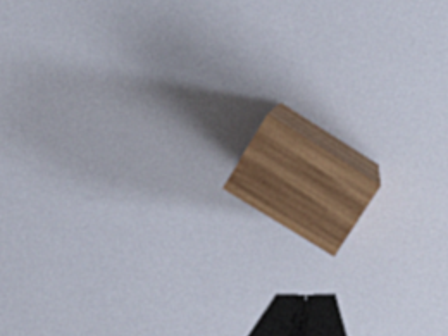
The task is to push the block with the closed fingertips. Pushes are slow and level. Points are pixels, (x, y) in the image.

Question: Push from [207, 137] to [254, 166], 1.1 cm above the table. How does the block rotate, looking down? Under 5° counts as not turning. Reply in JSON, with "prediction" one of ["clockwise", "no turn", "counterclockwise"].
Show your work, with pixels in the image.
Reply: In the image, it goes mostly right.
The center of mass is at [306, 175]. Projected to the push's height, it's at [308, 170].
The push's line passes below the center of mass.
Pushing right, below the center of mass, turns it counterclockwise.
Answer: {"prediction": "counterclockwise"}
